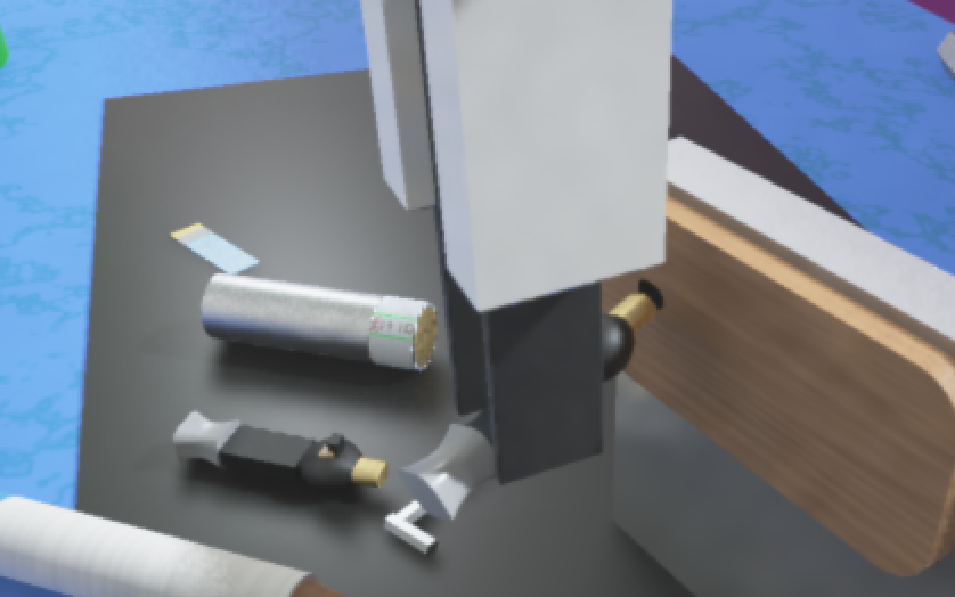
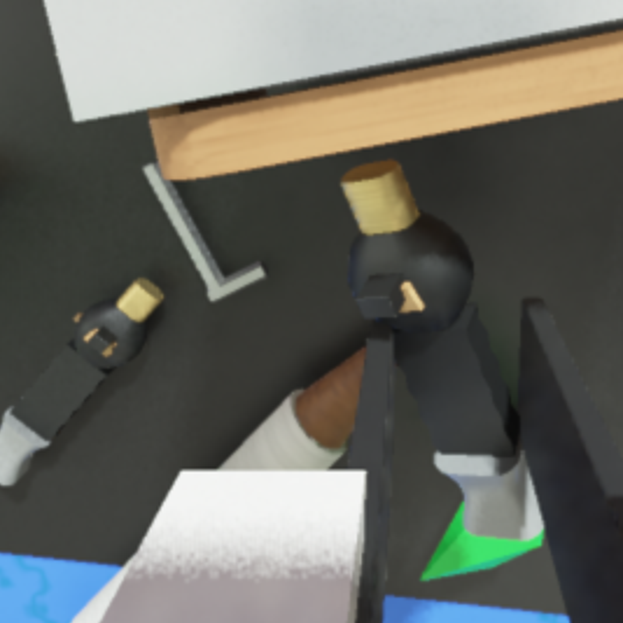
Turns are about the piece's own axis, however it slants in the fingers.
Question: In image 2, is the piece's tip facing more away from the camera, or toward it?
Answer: Toward
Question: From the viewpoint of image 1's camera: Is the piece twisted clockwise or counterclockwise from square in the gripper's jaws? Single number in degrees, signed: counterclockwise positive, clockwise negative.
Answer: 21
